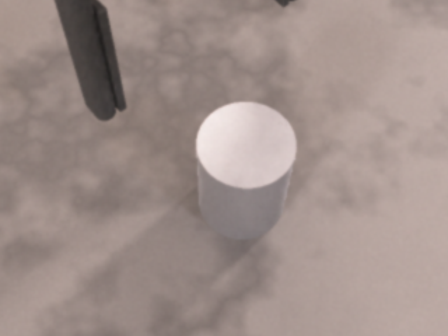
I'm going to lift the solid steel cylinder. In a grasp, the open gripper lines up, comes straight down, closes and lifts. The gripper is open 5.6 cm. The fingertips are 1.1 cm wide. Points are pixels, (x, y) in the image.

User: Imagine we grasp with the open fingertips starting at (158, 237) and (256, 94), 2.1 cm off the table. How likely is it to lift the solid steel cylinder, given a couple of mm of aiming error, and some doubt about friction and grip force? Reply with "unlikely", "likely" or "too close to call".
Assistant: too close to call
